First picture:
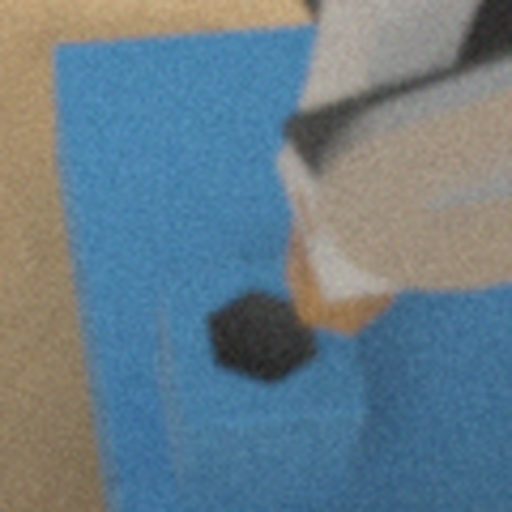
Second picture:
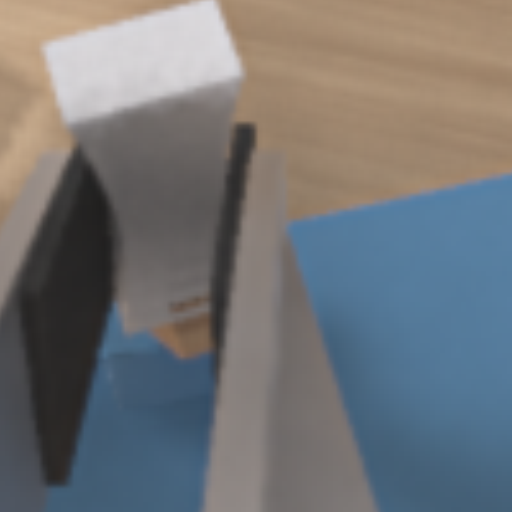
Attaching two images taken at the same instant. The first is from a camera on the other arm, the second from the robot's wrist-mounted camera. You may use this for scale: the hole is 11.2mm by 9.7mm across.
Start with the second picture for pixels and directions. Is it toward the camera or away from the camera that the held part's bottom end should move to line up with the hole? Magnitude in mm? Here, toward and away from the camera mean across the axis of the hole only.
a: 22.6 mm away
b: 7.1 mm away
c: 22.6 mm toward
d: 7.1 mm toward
b
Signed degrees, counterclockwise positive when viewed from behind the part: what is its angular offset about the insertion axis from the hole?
+5
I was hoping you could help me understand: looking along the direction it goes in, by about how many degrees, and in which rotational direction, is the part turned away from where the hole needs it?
5° counterclockwise
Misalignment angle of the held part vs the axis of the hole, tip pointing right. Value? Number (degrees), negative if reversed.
0
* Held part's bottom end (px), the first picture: [337, 296]
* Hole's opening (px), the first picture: [262, 336]
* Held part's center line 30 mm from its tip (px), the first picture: [380, 56]
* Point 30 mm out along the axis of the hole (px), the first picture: [291, 102]
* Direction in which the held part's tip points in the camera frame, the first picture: [-0.03, 0.53, 0.85]
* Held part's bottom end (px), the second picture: [193, 324]
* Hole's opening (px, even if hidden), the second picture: [164, 282]
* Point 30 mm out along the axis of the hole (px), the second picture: [131, 135]
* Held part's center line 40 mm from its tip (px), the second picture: [152, 119]
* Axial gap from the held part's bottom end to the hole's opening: 1.8 mm
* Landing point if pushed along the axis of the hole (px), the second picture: [195, 331]
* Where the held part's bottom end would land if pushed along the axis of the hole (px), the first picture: [335, 308]
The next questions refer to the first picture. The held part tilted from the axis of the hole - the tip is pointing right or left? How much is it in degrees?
0 deg
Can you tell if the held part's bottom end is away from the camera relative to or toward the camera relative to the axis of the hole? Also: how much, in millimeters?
Away, 4.3 mm
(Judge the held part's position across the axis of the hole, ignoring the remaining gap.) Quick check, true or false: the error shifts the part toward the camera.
False
